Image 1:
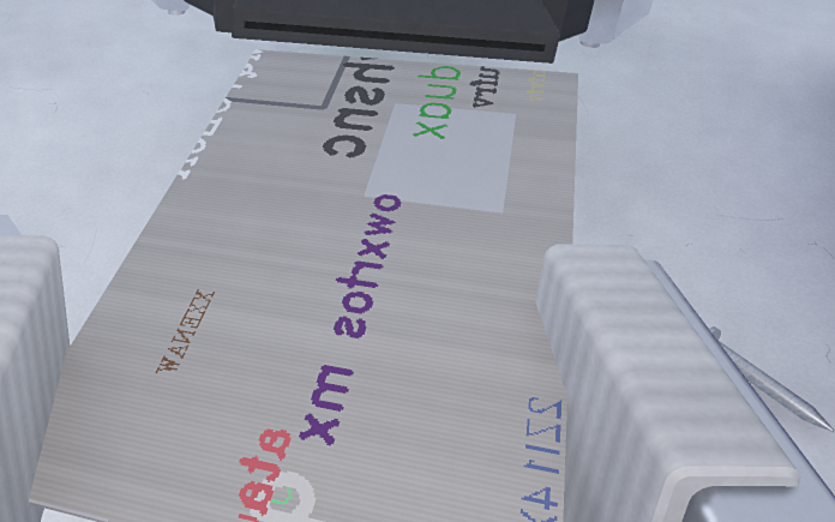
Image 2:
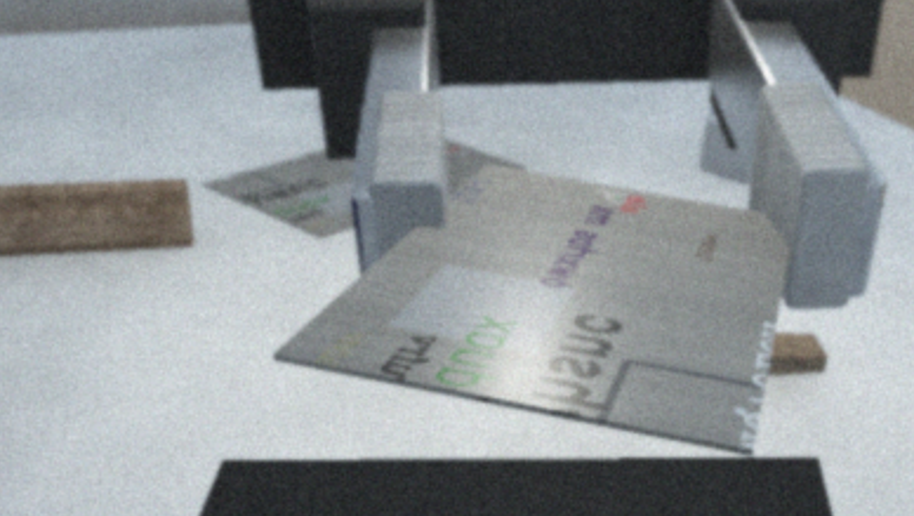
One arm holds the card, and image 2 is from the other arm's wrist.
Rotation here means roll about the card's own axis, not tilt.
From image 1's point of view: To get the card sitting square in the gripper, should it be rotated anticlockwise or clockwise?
clockwise

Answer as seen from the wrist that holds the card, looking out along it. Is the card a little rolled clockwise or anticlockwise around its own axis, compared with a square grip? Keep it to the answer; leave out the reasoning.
anticlockwise
